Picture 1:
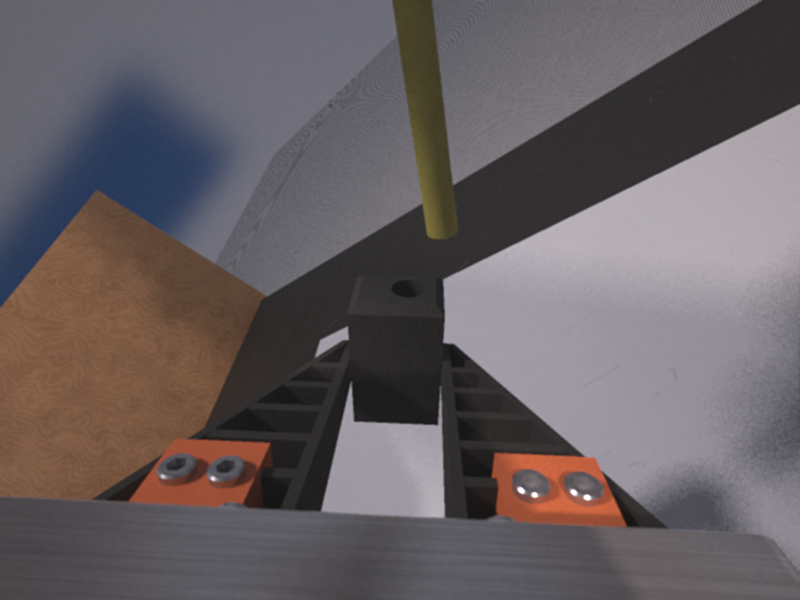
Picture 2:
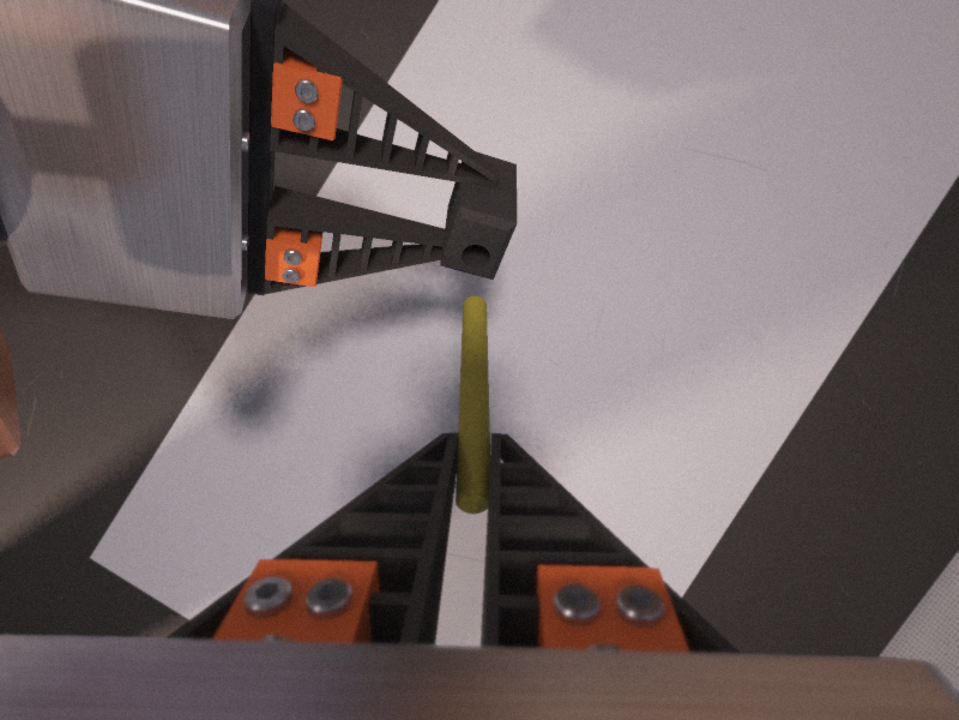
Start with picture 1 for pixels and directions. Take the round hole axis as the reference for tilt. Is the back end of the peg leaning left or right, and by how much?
Left, 10°

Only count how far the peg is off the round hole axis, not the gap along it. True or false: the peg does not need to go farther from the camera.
True

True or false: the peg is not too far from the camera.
False

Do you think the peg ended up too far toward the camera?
No

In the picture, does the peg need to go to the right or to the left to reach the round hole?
It needs to go to the left.
